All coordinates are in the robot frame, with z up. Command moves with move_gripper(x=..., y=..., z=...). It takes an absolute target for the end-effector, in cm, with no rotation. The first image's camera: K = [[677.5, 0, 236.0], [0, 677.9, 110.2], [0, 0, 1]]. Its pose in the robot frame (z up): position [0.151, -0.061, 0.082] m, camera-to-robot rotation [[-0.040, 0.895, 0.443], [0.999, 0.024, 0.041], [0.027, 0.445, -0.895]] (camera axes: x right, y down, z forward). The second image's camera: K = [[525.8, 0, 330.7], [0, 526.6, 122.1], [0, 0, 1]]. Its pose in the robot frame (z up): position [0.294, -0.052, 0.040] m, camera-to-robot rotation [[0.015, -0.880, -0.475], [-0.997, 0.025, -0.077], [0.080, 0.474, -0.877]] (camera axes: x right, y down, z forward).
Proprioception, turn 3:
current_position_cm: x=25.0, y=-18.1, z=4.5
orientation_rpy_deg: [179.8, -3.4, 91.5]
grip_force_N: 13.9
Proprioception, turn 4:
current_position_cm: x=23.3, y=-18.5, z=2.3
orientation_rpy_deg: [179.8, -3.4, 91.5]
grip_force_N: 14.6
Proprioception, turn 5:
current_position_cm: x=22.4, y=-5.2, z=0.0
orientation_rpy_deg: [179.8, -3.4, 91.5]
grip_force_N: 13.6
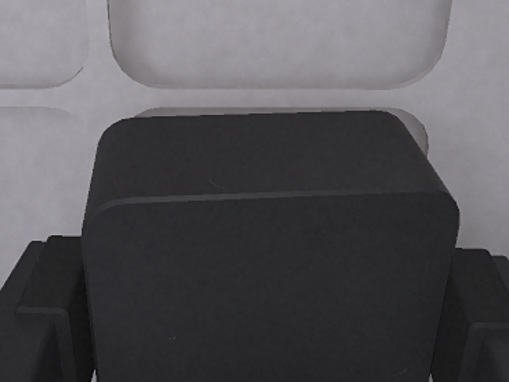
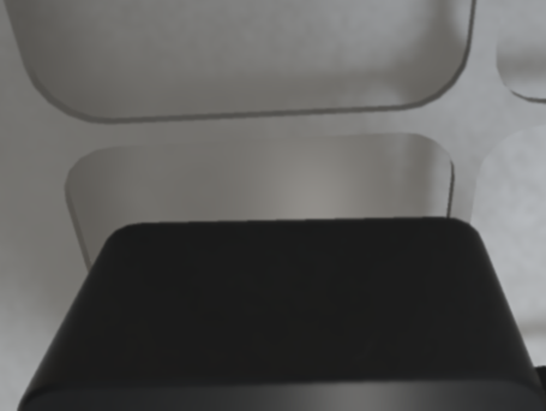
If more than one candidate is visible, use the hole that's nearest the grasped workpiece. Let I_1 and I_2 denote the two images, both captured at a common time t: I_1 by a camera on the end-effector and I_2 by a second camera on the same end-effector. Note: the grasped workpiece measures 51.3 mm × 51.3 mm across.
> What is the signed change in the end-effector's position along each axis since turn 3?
x=-2.6, y=12.9, z=-4.5
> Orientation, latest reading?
[179.8, -3.4, 91.5]
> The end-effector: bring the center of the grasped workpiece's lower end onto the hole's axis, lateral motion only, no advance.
move_gripper(x=22.9, y=-4.8, z=0.0)
